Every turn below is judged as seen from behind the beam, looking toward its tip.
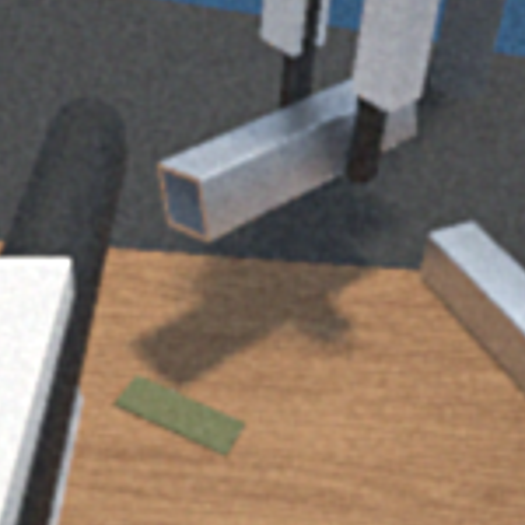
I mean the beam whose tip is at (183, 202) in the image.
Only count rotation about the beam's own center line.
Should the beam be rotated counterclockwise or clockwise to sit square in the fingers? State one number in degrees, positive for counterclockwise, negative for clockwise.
17
